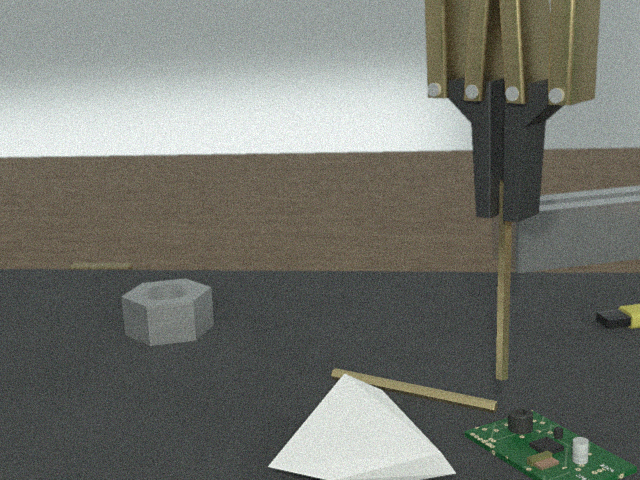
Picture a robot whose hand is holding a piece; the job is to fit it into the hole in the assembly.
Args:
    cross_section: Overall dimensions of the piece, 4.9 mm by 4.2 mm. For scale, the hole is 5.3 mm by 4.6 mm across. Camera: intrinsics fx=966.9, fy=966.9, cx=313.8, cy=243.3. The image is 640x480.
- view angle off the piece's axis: 61°

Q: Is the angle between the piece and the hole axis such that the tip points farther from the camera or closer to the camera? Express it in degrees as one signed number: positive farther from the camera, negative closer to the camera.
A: 6

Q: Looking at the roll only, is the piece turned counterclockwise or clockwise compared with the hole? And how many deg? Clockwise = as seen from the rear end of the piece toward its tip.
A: Hard to tell from this view: somewhere between 8° counterclockwise and 42° counterclockwise. A closer look or another angle would help.
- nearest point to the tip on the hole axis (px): x=521, y=372
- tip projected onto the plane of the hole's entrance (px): x=501, y=417

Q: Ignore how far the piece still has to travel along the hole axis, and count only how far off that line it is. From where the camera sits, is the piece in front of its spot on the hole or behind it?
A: in front

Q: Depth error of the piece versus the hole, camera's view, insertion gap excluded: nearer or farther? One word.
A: nearer
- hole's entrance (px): x=520, y=411
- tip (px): x=501, y=377

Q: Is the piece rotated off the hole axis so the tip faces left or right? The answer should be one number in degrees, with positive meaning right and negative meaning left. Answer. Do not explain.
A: -1
